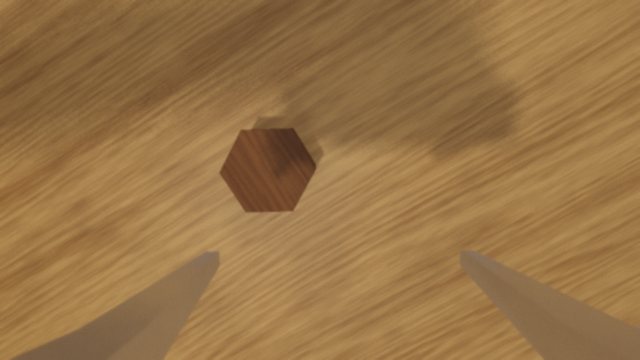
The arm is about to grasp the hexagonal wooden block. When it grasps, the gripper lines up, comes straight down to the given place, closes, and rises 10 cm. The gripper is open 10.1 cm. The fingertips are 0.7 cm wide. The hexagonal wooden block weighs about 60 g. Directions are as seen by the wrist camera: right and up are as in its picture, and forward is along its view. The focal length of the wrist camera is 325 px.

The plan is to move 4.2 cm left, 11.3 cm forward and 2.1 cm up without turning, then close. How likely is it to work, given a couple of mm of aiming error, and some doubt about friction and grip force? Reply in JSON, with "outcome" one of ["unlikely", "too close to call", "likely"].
{"outcome": "too close to call"}

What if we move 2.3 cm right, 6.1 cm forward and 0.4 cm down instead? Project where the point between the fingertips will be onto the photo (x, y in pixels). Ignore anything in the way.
(371, 239)

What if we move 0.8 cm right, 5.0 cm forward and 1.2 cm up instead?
(349, 215)

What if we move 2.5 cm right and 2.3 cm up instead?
(399, 201)

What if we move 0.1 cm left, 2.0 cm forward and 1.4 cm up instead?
(336, 218)

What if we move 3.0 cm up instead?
(340, 186)

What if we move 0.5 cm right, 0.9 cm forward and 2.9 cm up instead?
(350, 187)

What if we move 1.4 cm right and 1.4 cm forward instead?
(367, 250)

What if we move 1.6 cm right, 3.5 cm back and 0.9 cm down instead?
(399, 312)
